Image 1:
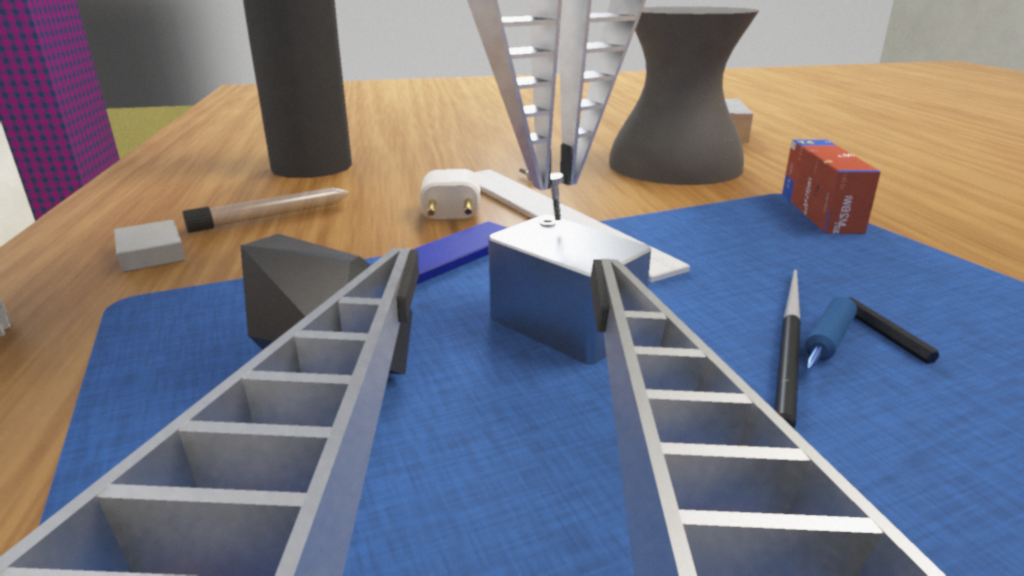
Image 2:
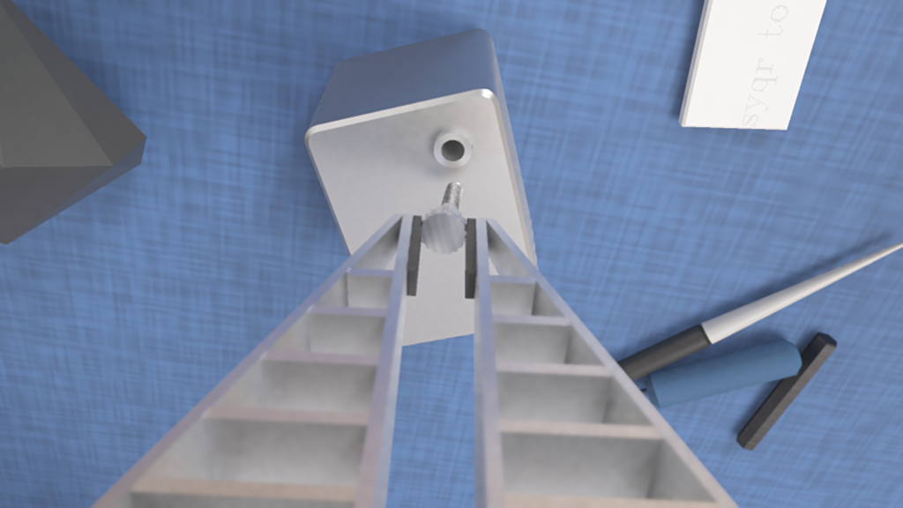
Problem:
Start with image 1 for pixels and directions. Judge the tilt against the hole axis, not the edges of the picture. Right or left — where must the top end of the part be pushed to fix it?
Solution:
It must be pushed to the right.
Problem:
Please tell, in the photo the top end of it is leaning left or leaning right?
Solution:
left
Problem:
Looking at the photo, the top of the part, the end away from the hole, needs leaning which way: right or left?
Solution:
right
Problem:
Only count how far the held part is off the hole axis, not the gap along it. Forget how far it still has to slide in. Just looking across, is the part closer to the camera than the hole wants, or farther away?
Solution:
closer
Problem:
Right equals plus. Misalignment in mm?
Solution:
3.9 mm
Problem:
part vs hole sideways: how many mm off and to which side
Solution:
3.9 mm, right
